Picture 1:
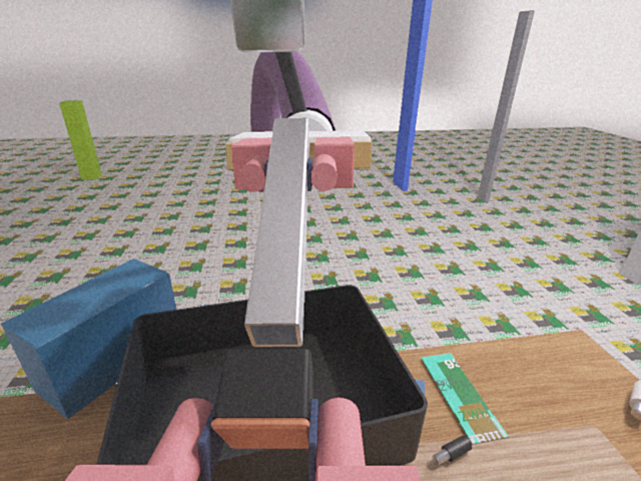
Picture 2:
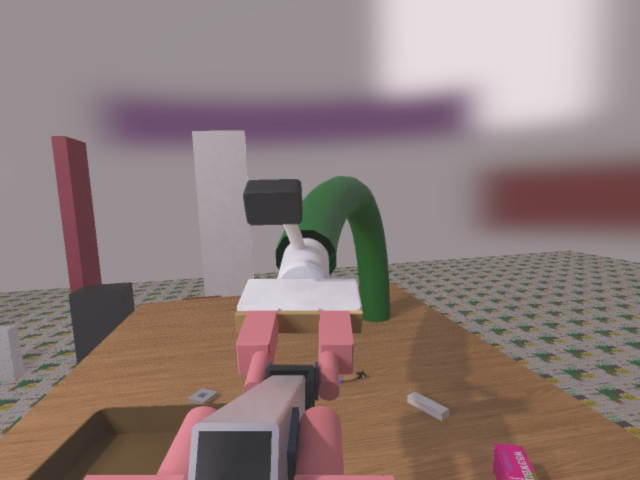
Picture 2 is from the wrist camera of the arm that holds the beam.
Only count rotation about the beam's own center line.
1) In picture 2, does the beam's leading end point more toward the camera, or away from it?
Away
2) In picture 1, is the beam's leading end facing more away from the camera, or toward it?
Toward
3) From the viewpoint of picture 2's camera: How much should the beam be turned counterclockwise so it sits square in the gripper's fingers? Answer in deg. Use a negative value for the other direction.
0
